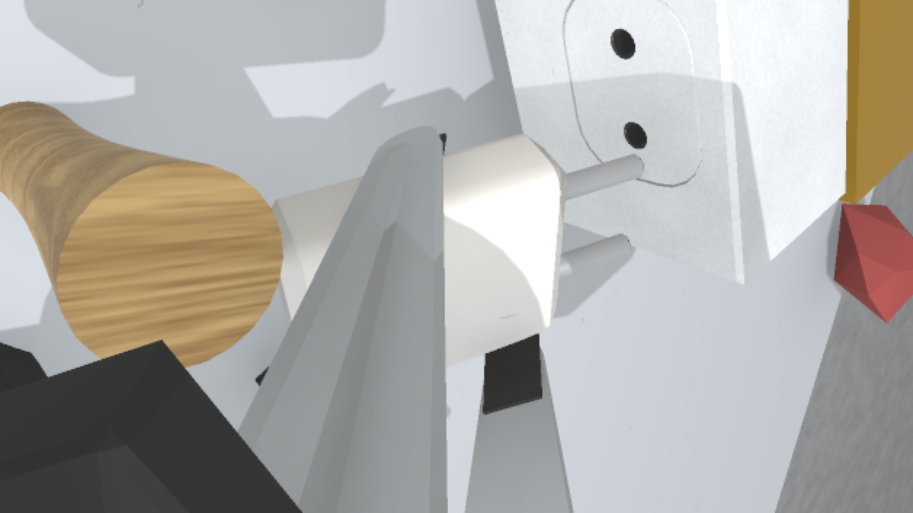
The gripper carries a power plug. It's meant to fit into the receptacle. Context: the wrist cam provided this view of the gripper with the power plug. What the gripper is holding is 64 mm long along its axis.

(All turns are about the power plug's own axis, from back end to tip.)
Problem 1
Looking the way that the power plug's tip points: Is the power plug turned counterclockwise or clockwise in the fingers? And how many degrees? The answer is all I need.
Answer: Clockwise, 19 degrees
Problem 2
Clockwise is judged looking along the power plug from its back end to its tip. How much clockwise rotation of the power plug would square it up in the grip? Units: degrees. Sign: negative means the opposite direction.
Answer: -19
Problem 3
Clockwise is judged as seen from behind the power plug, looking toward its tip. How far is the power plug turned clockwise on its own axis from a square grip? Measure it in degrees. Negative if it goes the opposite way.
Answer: 19
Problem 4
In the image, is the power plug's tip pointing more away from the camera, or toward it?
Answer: Away
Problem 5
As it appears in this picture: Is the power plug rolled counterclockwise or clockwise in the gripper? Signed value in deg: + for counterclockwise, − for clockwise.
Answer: -19
